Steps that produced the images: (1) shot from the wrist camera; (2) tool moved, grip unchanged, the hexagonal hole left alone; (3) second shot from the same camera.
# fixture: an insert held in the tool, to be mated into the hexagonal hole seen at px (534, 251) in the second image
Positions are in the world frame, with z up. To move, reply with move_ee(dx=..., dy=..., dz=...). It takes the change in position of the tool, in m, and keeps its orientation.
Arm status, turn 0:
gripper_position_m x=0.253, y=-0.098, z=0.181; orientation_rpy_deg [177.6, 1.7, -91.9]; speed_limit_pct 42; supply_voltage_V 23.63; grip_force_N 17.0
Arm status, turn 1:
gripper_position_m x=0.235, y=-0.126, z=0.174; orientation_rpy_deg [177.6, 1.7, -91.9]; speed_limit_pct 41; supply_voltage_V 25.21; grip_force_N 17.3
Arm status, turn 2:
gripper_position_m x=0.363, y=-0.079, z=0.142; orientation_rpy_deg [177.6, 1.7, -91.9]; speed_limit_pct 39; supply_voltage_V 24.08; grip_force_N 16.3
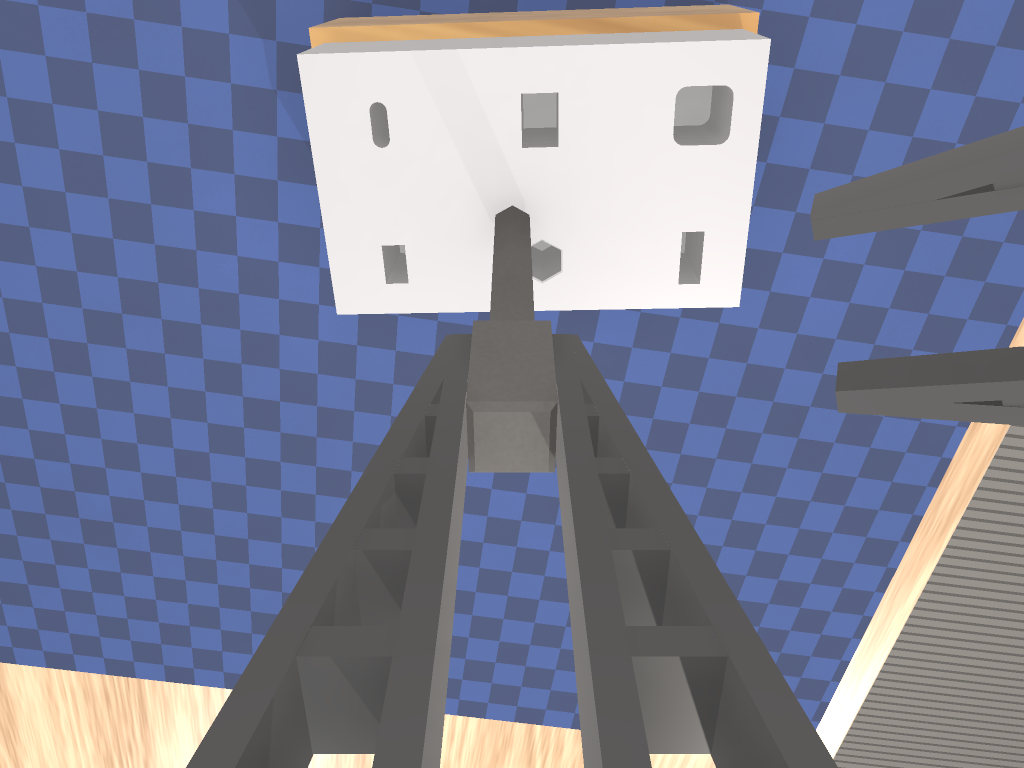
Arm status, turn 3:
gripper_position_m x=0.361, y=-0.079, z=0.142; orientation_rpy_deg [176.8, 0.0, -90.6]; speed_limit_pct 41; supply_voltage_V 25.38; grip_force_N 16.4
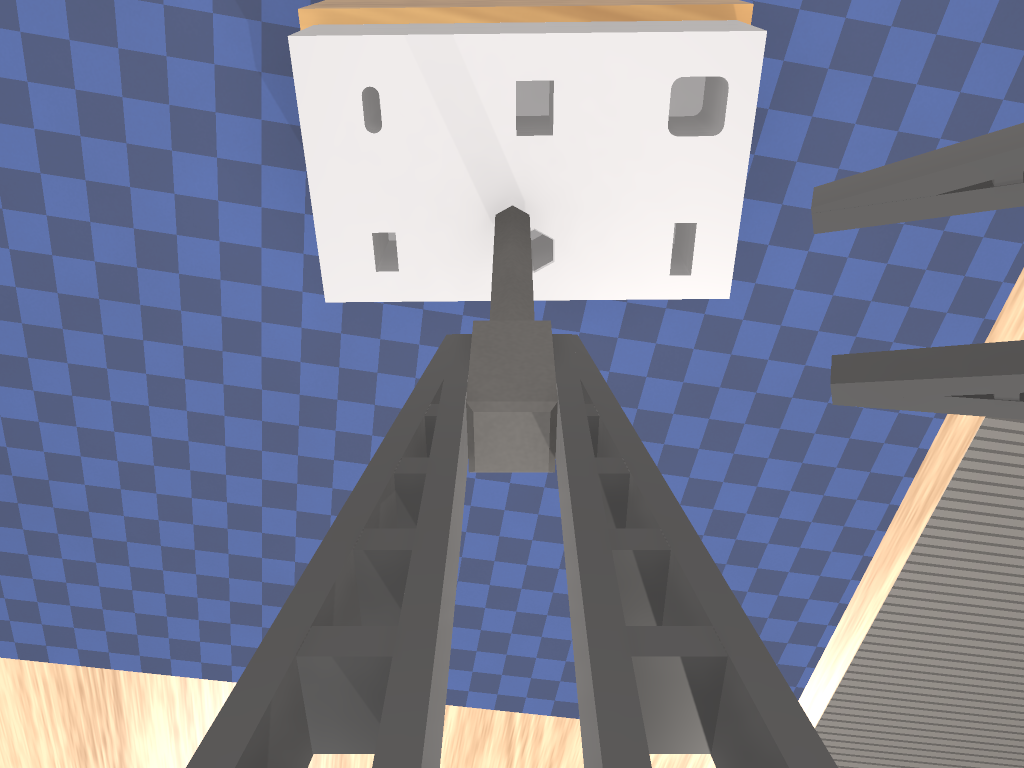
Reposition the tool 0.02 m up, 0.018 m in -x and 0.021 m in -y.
move_ee(dx=-0.018, dy=-0.021, dz=0.020)

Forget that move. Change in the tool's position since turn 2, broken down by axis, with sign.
x=-0.002, y=0.000, z=0.000
